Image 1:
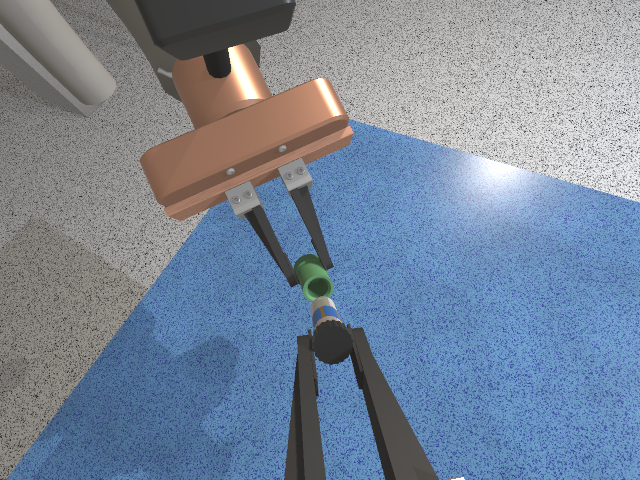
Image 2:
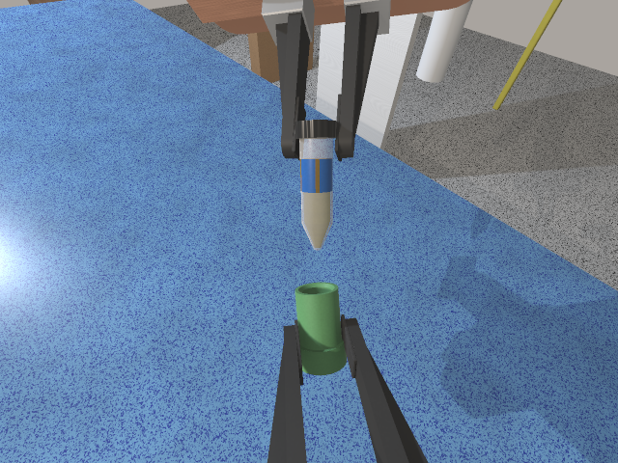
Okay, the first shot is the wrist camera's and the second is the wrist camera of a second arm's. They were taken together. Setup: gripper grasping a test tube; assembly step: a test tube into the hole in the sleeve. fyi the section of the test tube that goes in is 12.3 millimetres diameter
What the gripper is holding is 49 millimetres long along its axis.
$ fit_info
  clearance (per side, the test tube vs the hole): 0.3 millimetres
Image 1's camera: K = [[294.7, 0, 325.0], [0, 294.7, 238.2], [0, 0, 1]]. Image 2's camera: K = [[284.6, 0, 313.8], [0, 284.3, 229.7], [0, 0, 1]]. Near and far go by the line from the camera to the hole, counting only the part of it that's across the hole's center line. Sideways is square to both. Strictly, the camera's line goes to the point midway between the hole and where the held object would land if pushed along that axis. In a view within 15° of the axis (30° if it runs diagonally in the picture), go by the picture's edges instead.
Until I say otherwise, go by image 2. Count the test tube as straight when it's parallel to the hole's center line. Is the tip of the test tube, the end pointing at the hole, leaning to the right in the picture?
No
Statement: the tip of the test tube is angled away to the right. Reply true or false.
false
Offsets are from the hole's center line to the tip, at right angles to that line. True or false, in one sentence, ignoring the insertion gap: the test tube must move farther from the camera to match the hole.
True, it must move farther from the camera.
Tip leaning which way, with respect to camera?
Away from the camera.
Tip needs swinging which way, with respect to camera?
Toward the camera.
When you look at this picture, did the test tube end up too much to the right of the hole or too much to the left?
right
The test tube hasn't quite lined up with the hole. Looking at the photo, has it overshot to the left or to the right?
It has overshot to the right.
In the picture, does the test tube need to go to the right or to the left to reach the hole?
It needs to go to the left.
